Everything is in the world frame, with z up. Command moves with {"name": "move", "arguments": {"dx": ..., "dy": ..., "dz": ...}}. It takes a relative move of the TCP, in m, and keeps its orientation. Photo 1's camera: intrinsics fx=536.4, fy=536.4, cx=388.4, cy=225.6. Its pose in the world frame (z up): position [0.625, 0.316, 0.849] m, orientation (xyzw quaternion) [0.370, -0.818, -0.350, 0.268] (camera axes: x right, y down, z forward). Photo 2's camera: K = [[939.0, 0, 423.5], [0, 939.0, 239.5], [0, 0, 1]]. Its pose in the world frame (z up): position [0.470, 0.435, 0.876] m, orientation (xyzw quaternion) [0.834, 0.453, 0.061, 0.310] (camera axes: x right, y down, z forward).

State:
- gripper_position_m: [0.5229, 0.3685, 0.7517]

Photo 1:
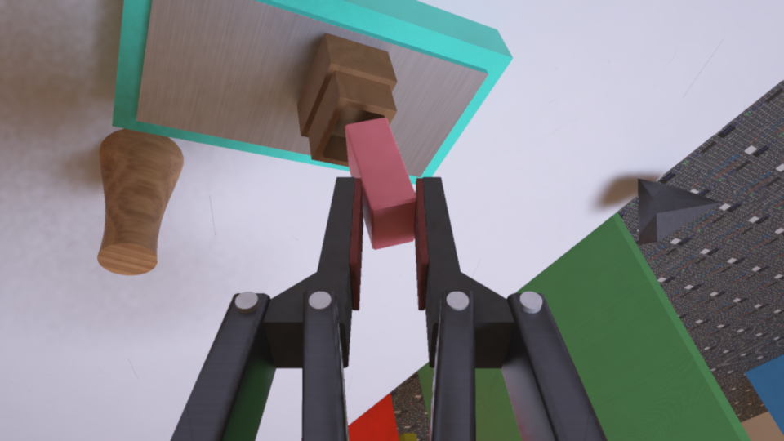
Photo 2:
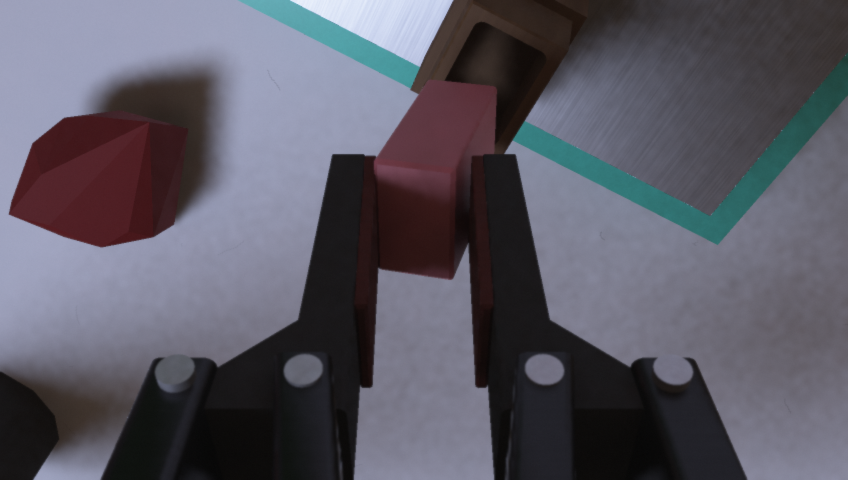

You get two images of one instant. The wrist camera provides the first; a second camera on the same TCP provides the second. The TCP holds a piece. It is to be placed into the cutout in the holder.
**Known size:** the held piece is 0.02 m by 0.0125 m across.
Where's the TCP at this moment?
[0.5229, 0.3685, 0.7517]

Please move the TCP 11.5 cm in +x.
{"name": "move", "arguments": {"dx": 0.1150, "dy": 0.0000, "dz": 0.0000}}
